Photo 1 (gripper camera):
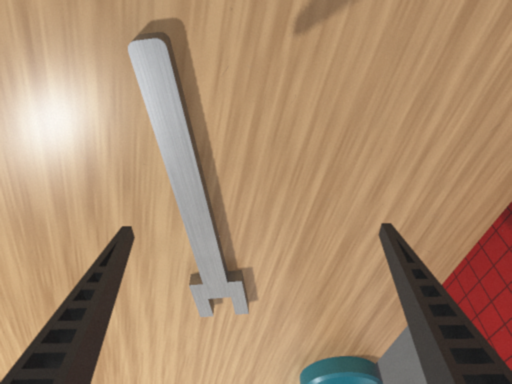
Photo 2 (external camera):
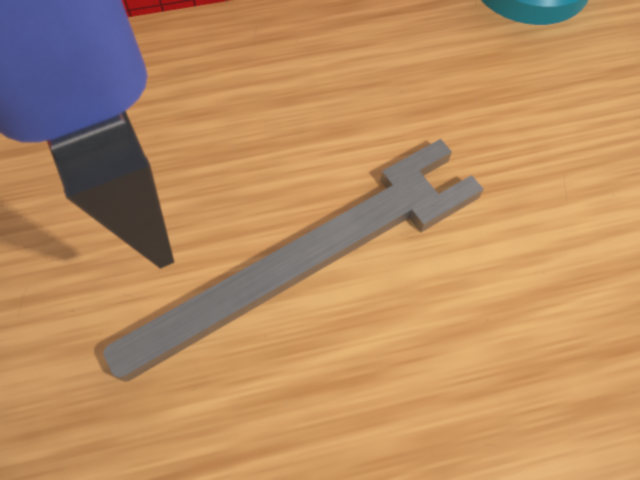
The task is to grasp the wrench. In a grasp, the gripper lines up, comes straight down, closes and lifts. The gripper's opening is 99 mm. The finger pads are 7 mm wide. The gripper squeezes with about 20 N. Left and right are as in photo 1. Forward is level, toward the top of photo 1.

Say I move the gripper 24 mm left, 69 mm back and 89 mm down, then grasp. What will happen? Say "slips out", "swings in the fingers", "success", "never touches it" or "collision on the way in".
success
